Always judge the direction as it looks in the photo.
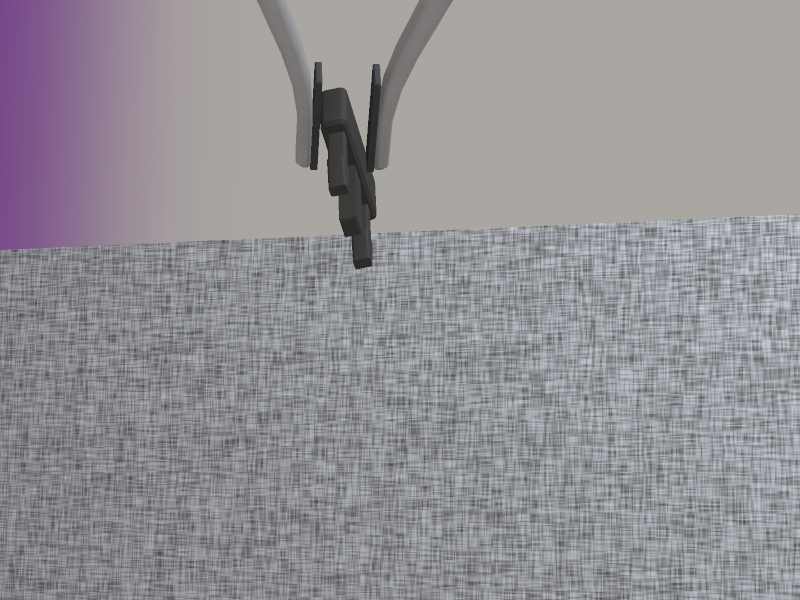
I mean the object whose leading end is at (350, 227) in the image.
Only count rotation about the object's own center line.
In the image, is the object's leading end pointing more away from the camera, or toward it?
toward
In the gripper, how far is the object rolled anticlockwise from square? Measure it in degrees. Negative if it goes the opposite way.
17
